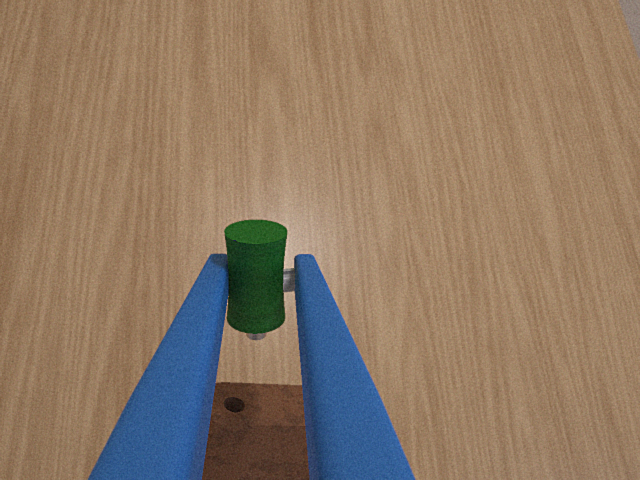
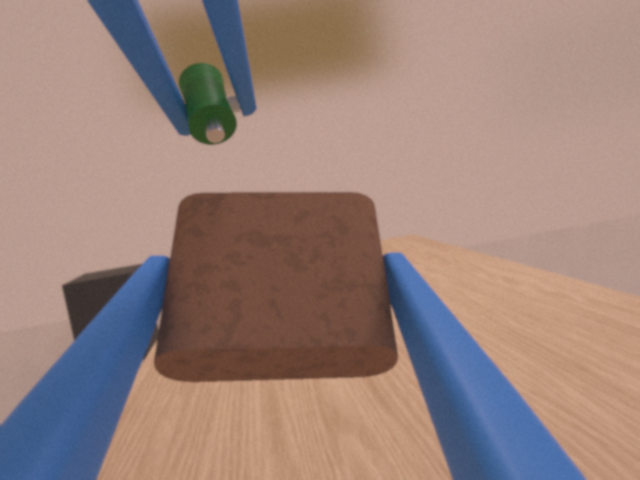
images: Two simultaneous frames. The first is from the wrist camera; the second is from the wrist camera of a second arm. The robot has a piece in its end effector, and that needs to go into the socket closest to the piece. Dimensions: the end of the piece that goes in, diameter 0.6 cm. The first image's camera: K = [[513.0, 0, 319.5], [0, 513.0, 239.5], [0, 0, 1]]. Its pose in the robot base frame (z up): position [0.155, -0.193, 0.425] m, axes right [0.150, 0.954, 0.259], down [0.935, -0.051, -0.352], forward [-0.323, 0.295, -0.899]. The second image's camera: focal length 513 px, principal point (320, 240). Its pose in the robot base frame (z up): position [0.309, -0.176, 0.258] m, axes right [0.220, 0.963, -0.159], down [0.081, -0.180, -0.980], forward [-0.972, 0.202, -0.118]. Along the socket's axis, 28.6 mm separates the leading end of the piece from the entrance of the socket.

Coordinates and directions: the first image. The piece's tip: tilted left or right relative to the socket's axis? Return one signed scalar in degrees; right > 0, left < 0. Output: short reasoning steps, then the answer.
Tip at (256, 334)
30 mm back along its center line: (256, 239)
If it were straight, that would be at (283, 242)
The difference has a component of 27.4 px left
At about 3.76 px/mm, that's 27.4 / 3.76 = 7.3 mm
Its tail end leans asin(7.3 / 30) = 14° that way, so its tip points right
Final answer: 14
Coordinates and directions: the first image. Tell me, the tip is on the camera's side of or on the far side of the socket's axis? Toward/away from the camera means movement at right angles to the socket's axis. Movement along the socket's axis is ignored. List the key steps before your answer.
The first image: tip at (256, 334), socket at (234, 404)
The second image: tip at (215, 135), socket at (212, 204)
Let g be the gap along the axis, d the offset away from the first image's camera, and s the offset to the right in the first image
s ≈ 0.3 mm
In the first image it looks 20.0 mm out along the axis: 0.76 g + 0.65 d = 20.0
In the second image it looks 23.0 mm out along the axis: 0.75 g - 0.57 d + 0.33 s = 23.0
Solving: g = 28.5 mm, d = -2.6 mm
Final answer: camera's side
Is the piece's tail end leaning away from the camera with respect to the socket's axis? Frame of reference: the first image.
no
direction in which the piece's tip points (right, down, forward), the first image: [-0.05, 0.92, 0.40]
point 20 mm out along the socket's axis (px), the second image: (216, 159)
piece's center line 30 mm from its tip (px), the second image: (202, 86)
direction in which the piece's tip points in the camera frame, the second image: [0.29, 0.73, -0.61]
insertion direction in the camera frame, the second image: [0.05, 0.79, -0.61]
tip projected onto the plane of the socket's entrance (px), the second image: (209, 198)
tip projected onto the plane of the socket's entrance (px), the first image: (233, 410)
